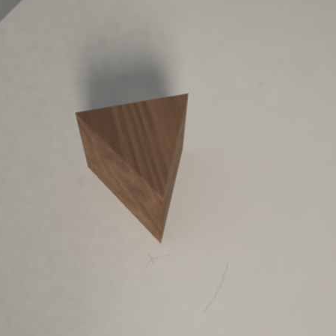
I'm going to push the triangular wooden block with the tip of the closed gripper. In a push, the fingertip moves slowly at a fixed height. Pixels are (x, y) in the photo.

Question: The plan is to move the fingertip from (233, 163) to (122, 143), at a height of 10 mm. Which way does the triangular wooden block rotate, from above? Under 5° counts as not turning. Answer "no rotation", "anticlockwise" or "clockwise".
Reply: anticlockwise
